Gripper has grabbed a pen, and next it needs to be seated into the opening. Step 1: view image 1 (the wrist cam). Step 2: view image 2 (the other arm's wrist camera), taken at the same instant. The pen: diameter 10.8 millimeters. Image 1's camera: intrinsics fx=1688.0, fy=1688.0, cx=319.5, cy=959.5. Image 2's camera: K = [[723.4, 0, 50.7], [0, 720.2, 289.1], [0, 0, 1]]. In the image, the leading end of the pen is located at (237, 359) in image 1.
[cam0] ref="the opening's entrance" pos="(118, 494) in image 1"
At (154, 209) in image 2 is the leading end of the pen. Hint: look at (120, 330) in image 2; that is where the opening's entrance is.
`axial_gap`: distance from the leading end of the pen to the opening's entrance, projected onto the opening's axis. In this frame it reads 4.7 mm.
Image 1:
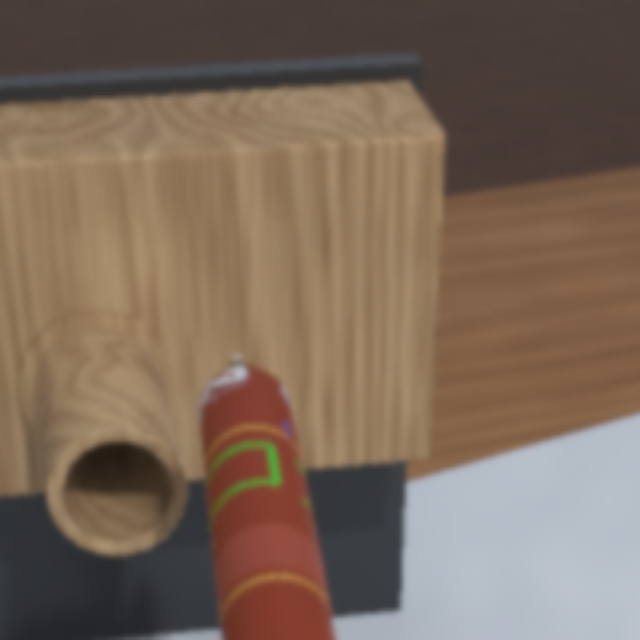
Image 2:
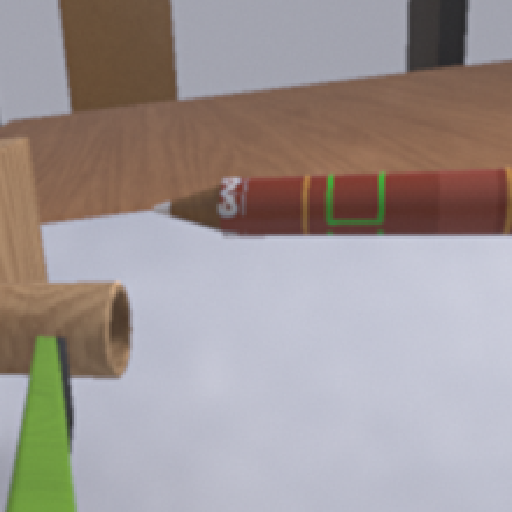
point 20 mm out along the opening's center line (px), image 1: (133, 574)
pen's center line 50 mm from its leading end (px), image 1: (269, 580)
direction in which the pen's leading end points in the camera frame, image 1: [-0.10, -0.69, 0.71]
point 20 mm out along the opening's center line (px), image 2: (231, 331)
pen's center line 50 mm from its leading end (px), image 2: (447, 203)
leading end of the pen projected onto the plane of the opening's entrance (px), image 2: (130, 210)
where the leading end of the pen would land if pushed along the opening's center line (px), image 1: (231, 342)
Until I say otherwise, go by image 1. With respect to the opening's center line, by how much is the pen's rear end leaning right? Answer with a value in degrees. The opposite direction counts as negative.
-5
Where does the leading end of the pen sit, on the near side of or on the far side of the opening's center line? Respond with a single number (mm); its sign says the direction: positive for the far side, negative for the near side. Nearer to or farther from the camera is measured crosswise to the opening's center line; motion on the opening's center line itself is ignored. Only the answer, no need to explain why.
-15.8
